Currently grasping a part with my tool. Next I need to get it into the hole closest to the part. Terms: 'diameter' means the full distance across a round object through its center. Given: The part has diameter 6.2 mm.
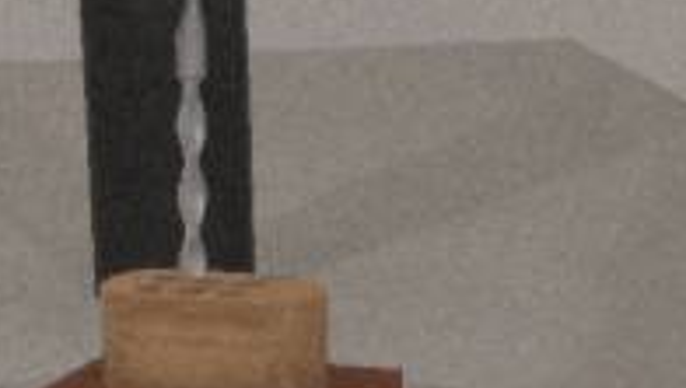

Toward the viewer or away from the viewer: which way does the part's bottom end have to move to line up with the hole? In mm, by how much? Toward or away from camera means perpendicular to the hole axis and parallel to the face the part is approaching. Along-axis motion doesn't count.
Can't tell exactly from this view: probably between 7 mm toward and 7 mm away. A closer look or another angle would help.
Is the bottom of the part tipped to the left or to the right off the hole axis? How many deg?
left, 1°
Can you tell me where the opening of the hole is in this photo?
[190, 291]
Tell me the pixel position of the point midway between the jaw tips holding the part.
[195, 19]
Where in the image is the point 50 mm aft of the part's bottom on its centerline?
[190, 41]
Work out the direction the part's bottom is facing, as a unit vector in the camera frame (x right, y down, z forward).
[-0.01, 0.94, 0.34]
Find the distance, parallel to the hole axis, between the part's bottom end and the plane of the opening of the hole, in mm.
4 mm
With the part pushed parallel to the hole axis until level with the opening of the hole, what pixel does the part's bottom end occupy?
[193, 291]
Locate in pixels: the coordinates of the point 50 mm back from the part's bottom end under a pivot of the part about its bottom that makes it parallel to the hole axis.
[185, 41]
